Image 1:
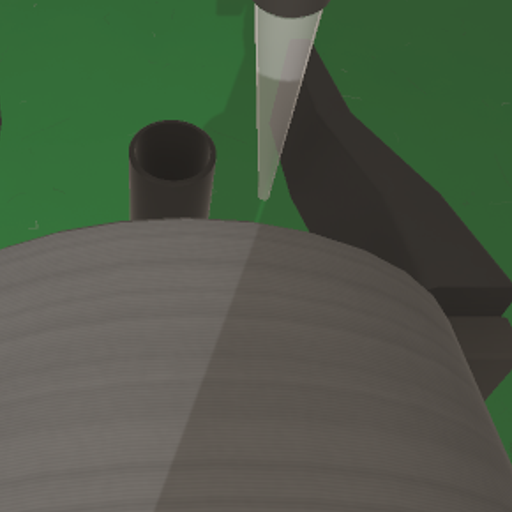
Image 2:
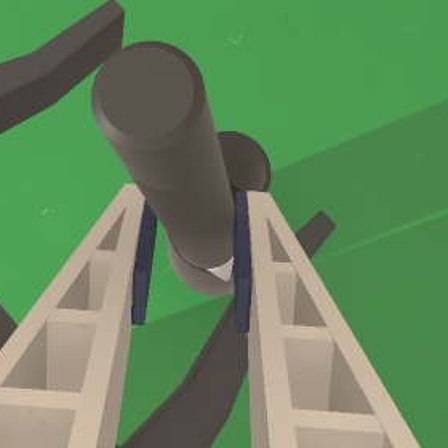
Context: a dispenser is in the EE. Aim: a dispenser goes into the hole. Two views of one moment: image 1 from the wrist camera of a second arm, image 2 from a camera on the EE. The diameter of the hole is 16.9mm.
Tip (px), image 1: (263,196)
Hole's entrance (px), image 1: (172,150)
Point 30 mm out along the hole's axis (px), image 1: (177,47)
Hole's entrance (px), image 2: (229,171)
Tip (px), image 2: (225,276)
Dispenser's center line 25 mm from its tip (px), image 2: (218,259)
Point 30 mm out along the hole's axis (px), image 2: (235,138)
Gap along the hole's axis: 6.2 mm
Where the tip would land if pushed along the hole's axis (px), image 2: (224,280)
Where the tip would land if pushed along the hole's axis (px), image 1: (259,214)
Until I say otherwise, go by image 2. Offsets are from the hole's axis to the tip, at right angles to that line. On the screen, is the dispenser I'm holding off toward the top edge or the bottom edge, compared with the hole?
bottom
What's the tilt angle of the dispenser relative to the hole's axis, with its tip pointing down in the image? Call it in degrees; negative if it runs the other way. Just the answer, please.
1
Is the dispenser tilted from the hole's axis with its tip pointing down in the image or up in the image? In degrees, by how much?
1 deg down
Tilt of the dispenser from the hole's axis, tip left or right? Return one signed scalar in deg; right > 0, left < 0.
5
